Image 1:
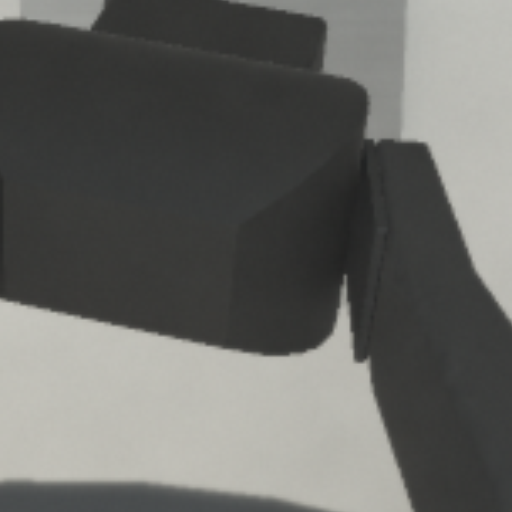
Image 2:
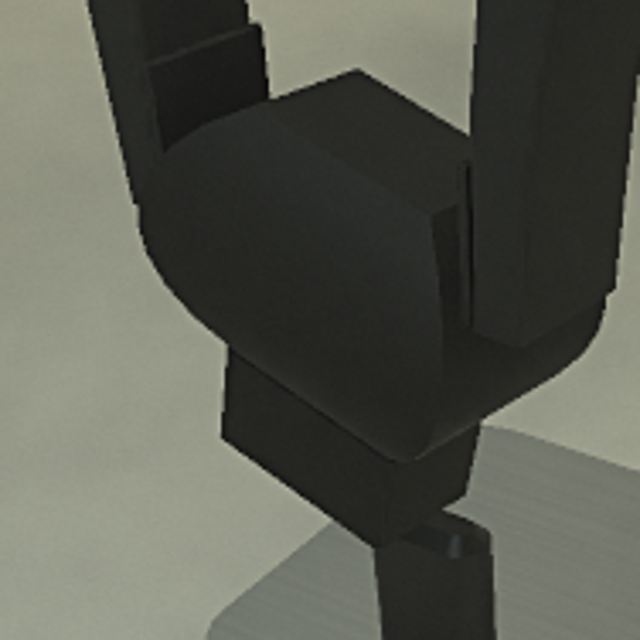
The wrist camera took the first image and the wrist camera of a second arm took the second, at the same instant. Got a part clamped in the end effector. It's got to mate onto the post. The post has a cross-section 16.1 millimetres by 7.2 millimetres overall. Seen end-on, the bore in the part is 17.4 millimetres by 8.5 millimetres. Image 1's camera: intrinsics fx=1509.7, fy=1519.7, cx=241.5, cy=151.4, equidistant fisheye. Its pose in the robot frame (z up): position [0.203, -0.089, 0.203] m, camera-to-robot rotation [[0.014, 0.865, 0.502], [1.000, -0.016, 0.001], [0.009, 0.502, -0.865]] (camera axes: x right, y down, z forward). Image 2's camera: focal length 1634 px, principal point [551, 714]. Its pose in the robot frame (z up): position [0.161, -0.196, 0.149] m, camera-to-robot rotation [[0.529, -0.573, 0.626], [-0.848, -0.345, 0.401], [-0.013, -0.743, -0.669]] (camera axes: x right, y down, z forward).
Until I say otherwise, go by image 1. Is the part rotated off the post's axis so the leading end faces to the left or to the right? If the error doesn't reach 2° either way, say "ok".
Right
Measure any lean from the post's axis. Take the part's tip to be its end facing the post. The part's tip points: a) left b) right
b
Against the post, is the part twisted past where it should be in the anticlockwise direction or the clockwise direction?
clockwise
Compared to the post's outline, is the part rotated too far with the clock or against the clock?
with
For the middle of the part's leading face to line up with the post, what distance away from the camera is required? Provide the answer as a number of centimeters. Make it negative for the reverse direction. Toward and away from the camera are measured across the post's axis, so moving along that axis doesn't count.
0.6
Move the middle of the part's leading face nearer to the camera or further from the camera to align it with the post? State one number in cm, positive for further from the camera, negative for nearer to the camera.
0.6
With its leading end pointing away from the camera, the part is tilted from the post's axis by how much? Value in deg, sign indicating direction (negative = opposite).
-3
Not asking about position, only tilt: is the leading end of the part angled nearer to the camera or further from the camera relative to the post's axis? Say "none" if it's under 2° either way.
Nearer
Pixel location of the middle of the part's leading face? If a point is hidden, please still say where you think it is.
[217, 59]
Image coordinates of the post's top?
[157, 72]
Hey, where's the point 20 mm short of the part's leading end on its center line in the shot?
[172, 149]
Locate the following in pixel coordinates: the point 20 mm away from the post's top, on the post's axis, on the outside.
[149, 155]
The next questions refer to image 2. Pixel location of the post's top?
[429, 515]
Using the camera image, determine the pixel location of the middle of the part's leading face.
[343, 465]
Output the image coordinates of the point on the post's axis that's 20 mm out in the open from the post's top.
[417, 364]
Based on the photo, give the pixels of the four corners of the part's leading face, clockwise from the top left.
[215, 437], [313, 385], [470, 494], [377, 553]
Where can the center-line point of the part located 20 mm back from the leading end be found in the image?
[365, 319]
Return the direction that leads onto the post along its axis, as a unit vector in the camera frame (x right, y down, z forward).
[0.01, 0.74, 0.67]
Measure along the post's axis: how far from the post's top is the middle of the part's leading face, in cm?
0.7 cm
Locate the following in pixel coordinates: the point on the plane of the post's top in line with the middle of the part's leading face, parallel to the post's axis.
[350, 519]
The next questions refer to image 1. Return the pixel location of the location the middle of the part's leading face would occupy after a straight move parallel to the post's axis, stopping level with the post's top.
[217, 31]
